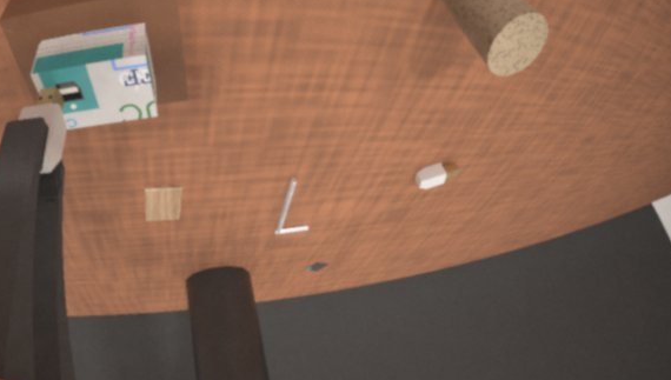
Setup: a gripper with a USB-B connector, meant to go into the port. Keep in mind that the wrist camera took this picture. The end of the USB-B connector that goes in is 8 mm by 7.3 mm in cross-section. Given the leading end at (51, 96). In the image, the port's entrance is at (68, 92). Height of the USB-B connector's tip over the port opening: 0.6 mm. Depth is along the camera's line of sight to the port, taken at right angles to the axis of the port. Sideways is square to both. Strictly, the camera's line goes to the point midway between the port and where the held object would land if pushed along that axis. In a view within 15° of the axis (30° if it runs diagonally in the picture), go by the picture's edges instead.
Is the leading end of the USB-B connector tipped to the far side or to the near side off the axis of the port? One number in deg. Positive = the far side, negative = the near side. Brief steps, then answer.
If it were straight, the USB-B connector would be seen about 43° from end-on
It's seen about 38° from end-on
Its back end leans 43 - 38 = 5° to the near side, so its leading end points to the far side
Final answer: 5
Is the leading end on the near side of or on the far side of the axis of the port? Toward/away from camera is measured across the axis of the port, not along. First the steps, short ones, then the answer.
Leading end at (51, 96), port at (68, 92)
Gap along the axis ≈ 0.6 mm
Pushed straight in, it lands at (51, 95)
Its miss has a component of 5.9 px to the far side
Scale that way ≈ 2.16 px/mm
Offset = 5.9 / 2.16 = 2.7 mm
Final answer: Far side
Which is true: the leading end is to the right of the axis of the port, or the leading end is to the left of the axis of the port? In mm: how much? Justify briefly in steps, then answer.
Leading end at (51, 96), port at (68, 92)
Gap along the axis ≈ 0.6 mm
Pushed straight in, it lands at (51, 95)
Its miss has a component of 16.1 px left
Scale that way ≈ 2.88 px/mm
Offset = 16.1 / 2.88 = 5.6 mm
Final answer: 5.6 mm left
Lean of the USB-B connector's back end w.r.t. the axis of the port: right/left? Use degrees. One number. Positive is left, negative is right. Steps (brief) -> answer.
Leading end at (51, 96)
10 mm back along its center line: (45, 114)
If it were straight, that would be at (47, 117)
The difference has a component of 1.5 px left
At about 3.02 px/mm, that's 1.5 / 3.02 = 0.5 mm
Its back end leans asin(0.5 / 10) = 3° that way, so its leading end points right
Final answer: 3
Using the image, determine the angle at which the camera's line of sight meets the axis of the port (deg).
42
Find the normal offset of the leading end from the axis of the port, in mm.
6.2
